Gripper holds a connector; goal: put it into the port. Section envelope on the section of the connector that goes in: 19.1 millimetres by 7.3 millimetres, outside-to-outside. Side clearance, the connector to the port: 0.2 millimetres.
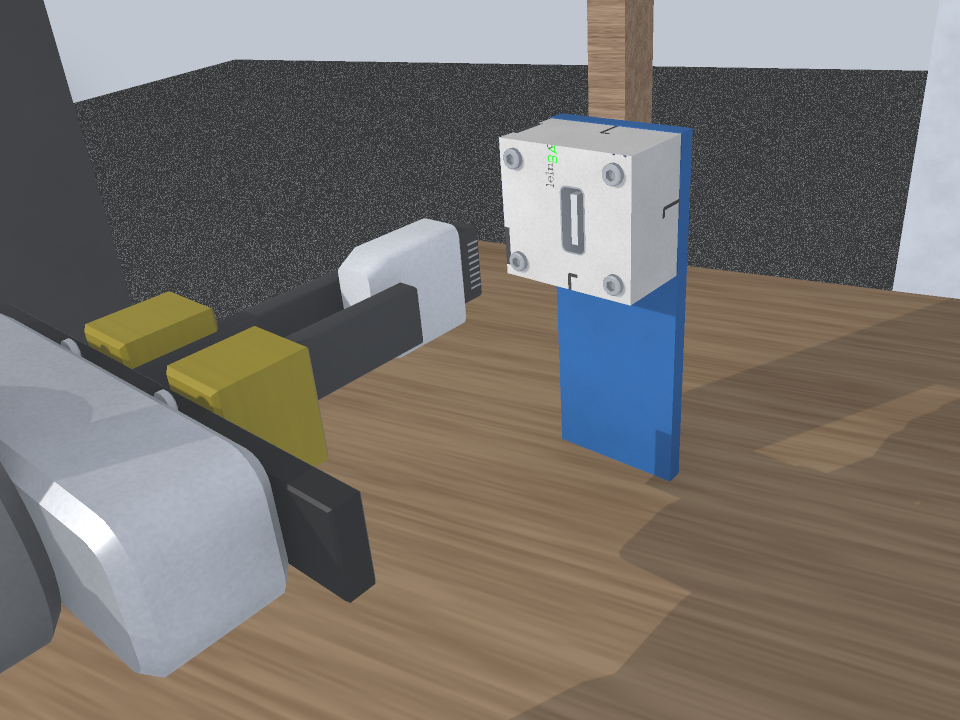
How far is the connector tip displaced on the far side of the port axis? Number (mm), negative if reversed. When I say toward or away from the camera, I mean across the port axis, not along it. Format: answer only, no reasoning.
-5.0

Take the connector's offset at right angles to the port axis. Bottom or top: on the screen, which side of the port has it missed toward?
top

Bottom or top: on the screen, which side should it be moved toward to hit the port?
bottom

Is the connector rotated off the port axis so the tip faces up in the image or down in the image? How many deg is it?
0 degrees

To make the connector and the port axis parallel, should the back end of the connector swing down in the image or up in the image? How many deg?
0 degrees

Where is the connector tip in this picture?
[469, 258]

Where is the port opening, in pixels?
[572, 220]

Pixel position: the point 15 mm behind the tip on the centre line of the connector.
[427, 279]

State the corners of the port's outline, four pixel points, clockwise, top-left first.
[560, 186], [583, 190], [584, 255], [562, 250]

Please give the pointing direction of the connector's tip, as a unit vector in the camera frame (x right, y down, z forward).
[0.66, -0.40, 0.64]

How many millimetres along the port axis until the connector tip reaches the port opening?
47.5 mm

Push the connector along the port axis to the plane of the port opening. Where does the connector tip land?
[579, 205]

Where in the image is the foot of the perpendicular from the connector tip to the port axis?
[463, 275]

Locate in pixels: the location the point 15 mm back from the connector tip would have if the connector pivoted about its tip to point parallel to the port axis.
[427, 279]

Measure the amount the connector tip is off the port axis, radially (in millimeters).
5.9 mm
